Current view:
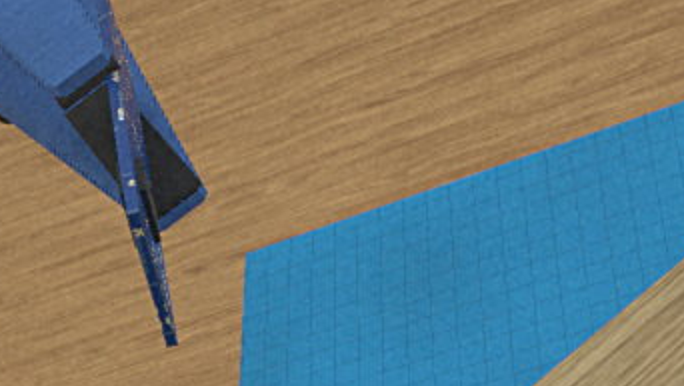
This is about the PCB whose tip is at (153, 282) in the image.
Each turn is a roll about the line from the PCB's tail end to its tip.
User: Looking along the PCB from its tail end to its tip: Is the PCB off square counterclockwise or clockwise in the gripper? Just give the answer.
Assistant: Counterclockwise
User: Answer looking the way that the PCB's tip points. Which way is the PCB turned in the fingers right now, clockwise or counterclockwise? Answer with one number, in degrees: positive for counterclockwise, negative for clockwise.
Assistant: 18
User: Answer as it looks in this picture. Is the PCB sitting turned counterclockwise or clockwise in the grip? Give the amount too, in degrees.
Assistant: 18° clockwise
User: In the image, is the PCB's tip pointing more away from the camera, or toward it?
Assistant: Toward
